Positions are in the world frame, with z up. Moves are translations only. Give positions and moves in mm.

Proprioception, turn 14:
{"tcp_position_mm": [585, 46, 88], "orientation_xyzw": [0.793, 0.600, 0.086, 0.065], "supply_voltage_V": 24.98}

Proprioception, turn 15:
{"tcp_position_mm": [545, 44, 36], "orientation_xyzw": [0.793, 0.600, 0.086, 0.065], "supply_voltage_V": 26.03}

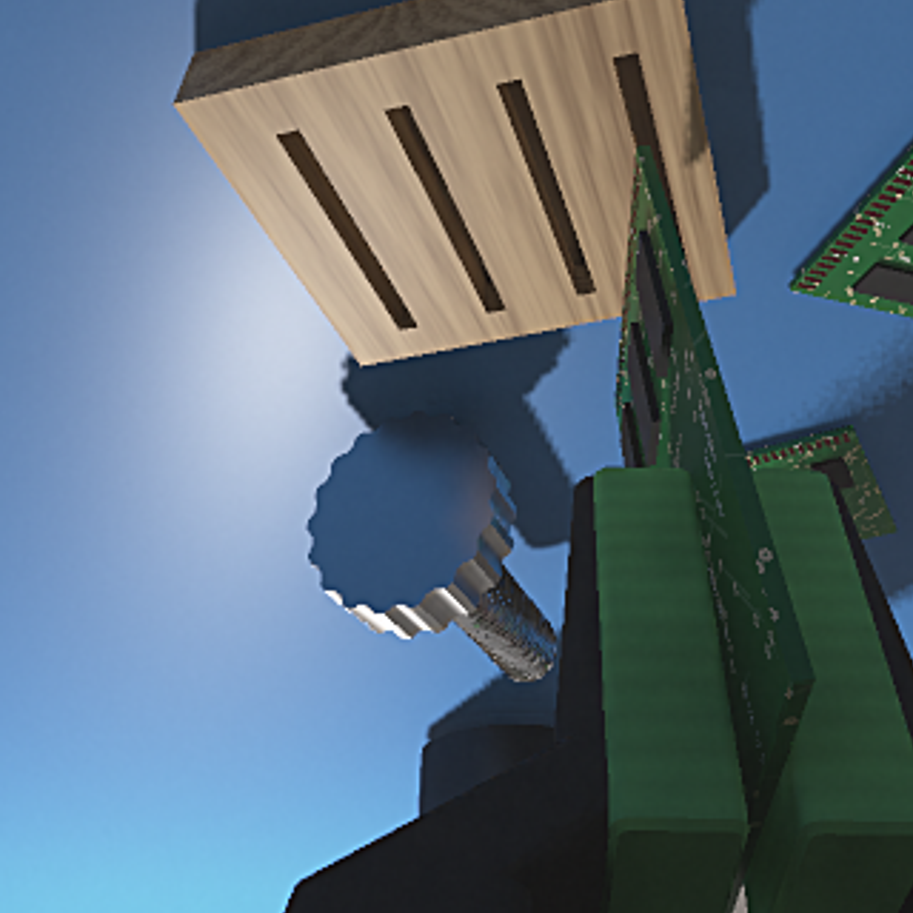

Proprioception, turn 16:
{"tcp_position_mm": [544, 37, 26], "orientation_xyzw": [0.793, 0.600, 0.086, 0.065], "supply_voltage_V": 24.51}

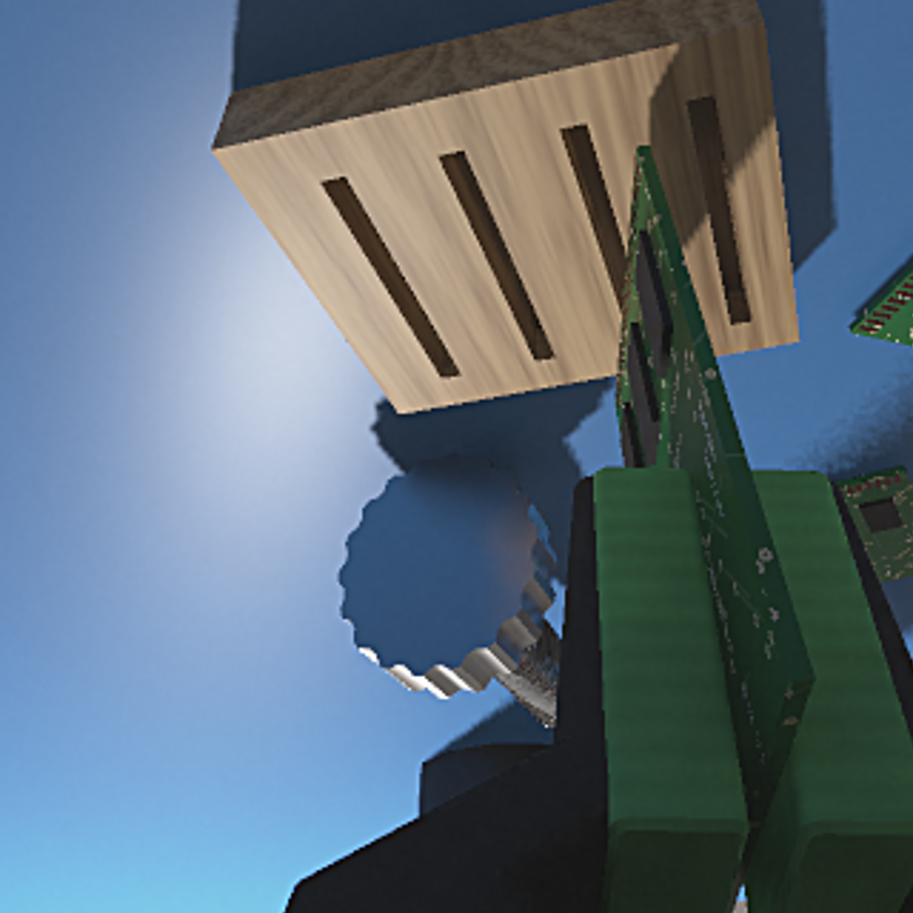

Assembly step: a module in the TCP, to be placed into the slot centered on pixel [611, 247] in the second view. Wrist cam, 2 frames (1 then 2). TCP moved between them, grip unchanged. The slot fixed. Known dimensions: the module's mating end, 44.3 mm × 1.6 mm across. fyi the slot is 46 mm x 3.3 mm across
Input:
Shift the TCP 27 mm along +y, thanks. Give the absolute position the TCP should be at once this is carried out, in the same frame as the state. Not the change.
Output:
[544, 64, 26]
